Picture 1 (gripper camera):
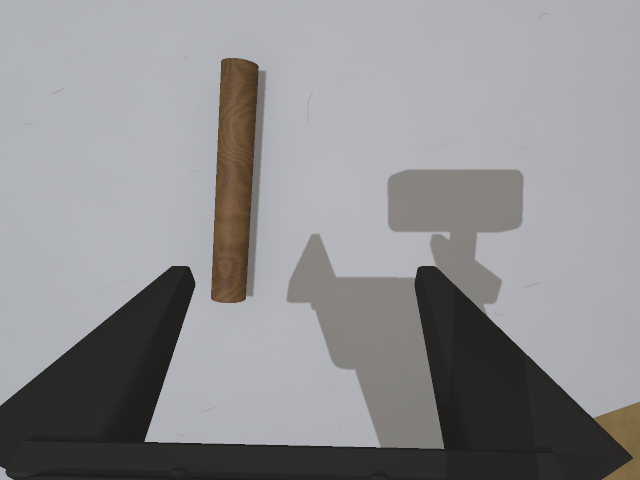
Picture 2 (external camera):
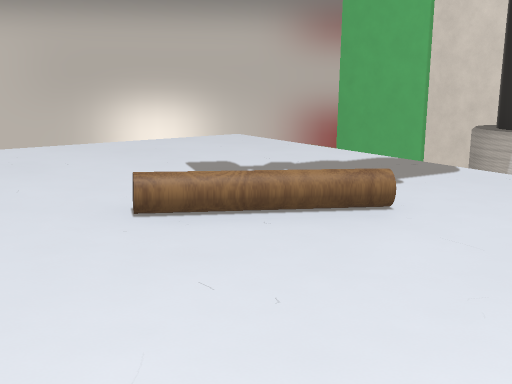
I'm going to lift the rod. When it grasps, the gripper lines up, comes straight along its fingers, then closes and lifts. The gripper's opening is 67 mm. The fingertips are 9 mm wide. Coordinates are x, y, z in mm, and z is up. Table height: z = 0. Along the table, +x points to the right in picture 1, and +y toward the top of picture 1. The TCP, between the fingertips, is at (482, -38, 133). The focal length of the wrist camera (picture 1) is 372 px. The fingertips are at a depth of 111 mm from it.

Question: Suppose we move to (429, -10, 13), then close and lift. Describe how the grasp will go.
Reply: It's held firmly, and lifts cleanly.

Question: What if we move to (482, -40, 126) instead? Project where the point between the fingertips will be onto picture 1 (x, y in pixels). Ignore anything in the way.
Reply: (304, 277)

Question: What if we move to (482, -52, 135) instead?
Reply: (302, 323)

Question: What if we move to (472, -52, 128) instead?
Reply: (272, 315)

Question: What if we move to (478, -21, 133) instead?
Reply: (288, 218)
